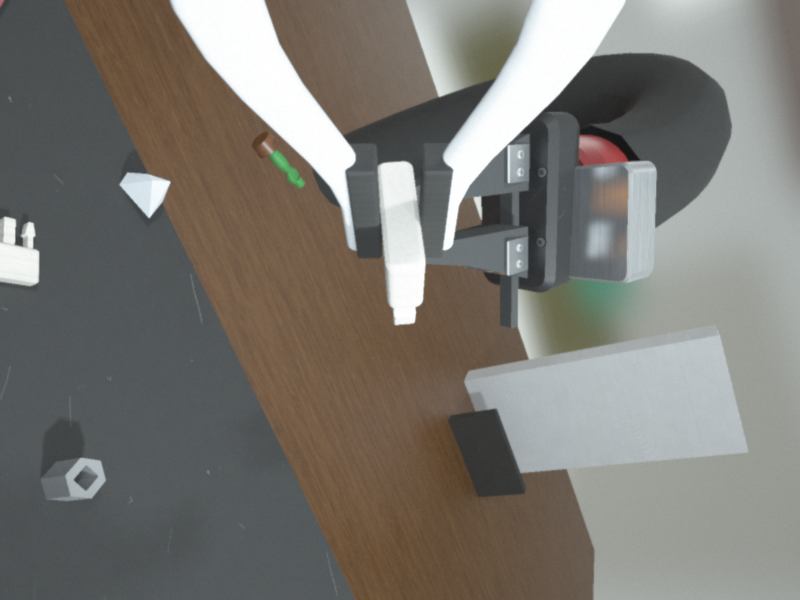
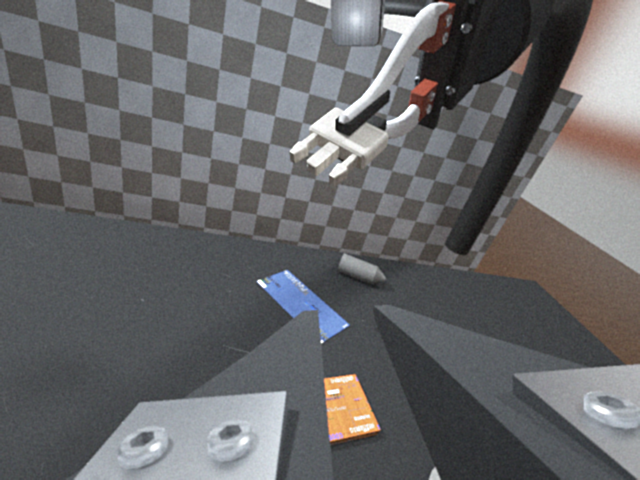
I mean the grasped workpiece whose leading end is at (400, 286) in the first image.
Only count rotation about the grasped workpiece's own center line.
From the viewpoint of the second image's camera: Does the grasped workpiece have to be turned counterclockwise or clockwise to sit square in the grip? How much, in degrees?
counterclockwise, 5 degrees
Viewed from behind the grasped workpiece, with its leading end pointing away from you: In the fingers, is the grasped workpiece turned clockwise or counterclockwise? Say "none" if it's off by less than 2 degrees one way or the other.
counterclockwise
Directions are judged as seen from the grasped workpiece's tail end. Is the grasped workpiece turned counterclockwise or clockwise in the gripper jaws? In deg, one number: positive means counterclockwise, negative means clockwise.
+5
